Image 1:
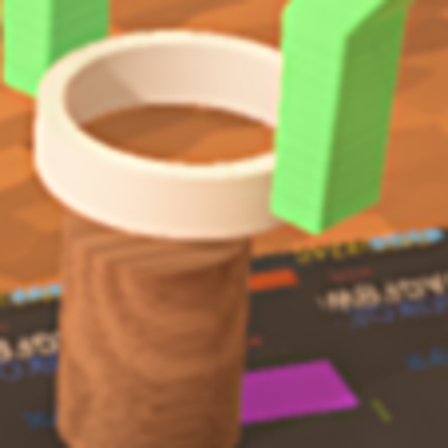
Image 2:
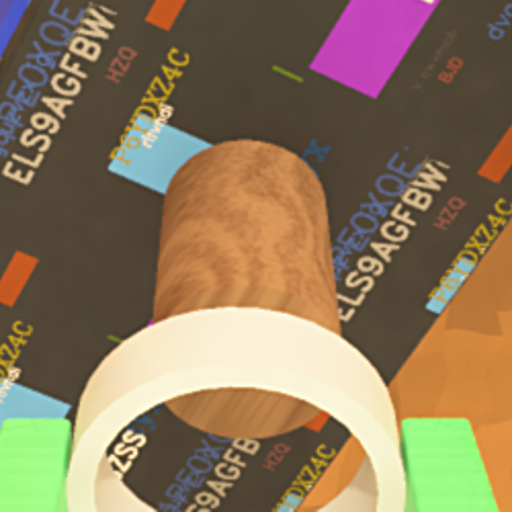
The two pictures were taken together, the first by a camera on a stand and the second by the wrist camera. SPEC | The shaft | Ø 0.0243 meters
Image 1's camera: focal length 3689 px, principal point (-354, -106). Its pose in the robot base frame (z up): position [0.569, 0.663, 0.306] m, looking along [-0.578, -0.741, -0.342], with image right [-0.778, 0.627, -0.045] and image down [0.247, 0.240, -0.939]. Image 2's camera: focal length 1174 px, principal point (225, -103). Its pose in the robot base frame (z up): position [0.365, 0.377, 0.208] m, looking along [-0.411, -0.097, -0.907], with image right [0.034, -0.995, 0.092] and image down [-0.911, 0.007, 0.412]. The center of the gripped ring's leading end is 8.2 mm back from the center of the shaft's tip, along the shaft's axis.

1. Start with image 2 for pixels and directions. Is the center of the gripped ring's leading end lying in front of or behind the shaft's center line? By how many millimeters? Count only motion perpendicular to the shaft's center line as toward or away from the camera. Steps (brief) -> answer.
Image 2: leading end at (235, 433), shaft at (246, 364)
Image 1: leading end at (183, 163), shaft at (158, 221)
Let g be the gap along the axis, d the offset away from image 2's camera, and s the offset to the right in image 2
s ≈ -1.4 mm
In image 2 it looks 7.6 mm out along the axis: 0.68 g + 0.73 d = 7.6
In image 1 it looks 2.8 mm across the axis (right is positive): 0.64 d - 0.77 s = 2.8
Solving: g = 8.3 mm, d = 2.7 mm
=> 2.7 mm behind
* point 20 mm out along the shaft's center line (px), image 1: (164, 86)
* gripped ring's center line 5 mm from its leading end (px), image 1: (185, 129)
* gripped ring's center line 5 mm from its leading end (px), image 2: (235, 468)
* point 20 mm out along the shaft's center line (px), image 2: (248, 500)
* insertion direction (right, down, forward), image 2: [0.01, -0.37, 0.93]
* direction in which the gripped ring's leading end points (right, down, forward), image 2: [0.01, -0.37, 0.93]
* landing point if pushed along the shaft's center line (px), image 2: (235, 381)
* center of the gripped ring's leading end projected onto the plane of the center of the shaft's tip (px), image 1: (180, 217)
